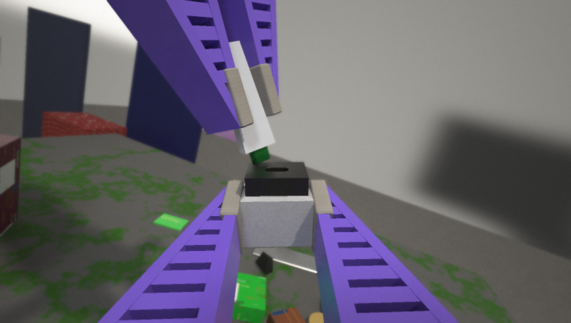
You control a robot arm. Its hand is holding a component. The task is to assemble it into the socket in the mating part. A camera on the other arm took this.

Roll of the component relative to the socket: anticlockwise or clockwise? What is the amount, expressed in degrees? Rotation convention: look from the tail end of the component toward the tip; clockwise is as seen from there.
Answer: 30° anticlockwise
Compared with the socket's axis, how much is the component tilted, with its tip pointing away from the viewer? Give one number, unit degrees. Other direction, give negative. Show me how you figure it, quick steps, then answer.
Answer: If it were straight, the component would be seen about 72° from end-on
It's seen about 76° from end-on
Its tail end leans 76 - 72 = 4° away from the viewer, so its tip points toward the viewer
Answer: -4
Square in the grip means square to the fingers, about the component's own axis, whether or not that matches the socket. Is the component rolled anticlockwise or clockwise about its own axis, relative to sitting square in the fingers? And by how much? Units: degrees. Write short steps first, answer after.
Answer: Across its tip, its midline runs from (253, 164) to (270, 157)
Square in the fingers, that would run from (255, 164) to (267, 157)
So it's rolled about 25° clockwise
Answer: 25° clockwise
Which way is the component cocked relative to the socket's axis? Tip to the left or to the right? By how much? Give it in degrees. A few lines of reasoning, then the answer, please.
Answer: Tip at (261, 161)
10 mm back along its center line: (253, 133)
If it were straight, that would be at (261, 132)
The difference has a component of 7.9 px to the left
At about 3.01 px/mm, that's 7.9 / 3.01 = 2.6 mm
Its tail end leans asin(2.6 / 10) = 15° that way, so its tip points to the right
Answer: 15° right
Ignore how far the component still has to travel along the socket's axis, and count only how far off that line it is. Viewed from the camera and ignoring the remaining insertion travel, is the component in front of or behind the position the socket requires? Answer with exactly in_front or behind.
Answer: behind
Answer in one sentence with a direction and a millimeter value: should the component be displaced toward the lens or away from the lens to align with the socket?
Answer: It should be displaced 6.2 mm toward the lens.
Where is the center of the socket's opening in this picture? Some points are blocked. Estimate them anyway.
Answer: (276, 169)
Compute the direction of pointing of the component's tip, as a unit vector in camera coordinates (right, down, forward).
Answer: [0.26, 0.93, 0.27]
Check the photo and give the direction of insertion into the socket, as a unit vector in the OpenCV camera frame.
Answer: [-0.01, 0.95, 0.32]
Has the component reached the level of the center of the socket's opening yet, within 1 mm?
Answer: Yes
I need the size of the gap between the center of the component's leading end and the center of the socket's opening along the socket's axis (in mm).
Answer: 0.9
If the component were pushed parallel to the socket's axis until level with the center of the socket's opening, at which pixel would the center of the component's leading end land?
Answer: (261, 163)
